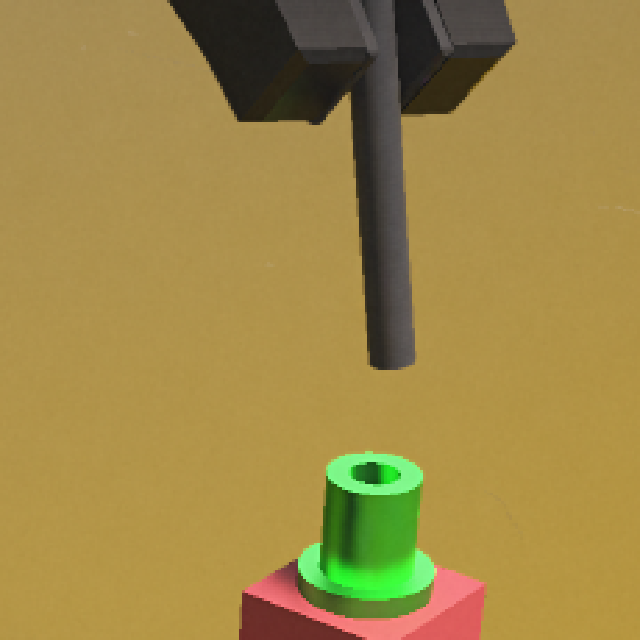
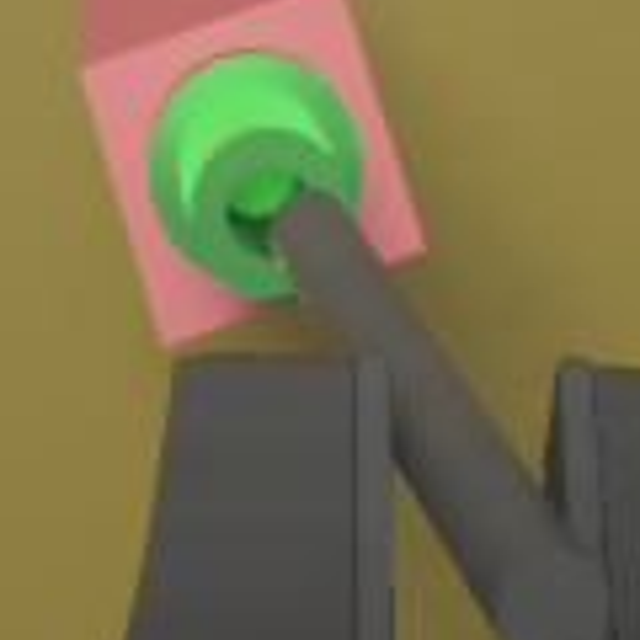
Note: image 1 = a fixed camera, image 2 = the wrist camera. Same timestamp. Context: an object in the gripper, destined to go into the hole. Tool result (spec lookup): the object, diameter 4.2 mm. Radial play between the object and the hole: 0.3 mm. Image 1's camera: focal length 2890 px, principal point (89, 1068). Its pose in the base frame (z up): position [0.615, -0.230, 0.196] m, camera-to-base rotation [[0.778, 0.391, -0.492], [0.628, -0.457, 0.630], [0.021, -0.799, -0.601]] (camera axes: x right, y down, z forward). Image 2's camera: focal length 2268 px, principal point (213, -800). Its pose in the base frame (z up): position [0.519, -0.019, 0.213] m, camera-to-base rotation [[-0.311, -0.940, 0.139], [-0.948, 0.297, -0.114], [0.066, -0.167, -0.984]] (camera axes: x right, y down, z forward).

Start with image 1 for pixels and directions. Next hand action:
Tilt the object's tail end 8° right, pivoting on its tip. Shift the object 0.7 mm left and 2.3 mm farther from the camera. Then push it straight in.

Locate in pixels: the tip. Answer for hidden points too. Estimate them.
(392, 360)

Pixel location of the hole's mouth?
(374, 473)

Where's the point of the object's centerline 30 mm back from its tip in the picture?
(369, 22)

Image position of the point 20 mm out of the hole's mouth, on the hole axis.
(392, 265)

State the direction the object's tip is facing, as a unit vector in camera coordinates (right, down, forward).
[0.13, 0.79, 0.60]

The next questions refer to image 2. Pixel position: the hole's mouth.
(269, 211)

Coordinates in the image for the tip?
(309, 229)

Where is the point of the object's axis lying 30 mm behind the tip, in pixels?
(491, 515)

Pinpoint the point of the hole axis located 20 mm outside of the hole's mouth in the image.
(307, 327)

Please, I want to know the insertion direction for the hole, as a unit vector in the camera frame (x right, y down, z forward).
[-0.07, 0.17, 0.98]

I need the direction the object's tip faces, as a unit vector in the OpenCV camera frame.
[-0.19, 0.09, 0.98]

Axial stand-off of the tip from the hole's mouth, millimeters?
12.1 mm

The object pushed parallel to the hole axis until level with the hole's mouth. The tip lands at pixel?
(286, 169)

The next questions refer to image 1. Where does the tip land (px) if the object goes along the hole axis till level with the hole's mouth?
(381, 485)
